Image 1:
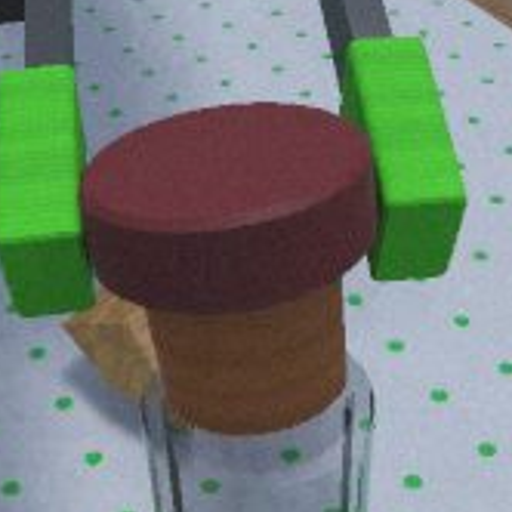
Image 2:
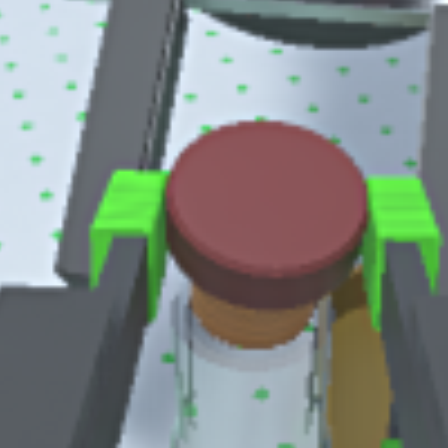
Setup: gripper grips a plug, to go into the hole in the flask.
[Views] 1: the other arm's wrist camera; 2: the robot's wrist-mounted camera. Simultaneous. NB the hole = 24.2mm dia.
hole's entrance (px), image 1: (257, 401)
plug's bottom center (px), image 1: (257, 380)
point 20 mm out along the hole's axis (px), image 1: (253, 276)
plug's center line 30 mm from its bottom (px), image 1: (221, 158)
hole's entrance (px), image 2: (252, 311)
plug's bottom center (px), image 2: (252, 298)
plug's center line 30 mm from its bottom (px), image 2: (269, 191)
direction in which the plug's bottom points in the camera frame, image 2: [-0.09, 0.76, 0.64]
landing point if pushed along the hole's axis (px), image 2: (252, 311)
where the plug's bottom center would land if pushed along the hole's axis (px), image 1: (257, 401)

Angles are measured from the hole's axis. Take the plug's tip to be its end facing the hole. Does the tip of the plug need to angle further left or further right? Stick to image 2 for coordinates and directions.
Further right

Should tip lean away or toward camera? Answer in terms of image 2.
toward

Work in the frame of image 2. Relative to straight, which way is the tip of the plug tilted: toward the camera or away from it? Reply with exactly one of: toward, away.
away

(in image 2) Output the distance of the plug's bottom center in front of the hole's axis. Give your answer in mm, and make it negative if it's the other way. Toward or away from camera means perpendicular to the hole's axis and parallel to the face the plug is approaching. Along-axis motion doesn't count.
0
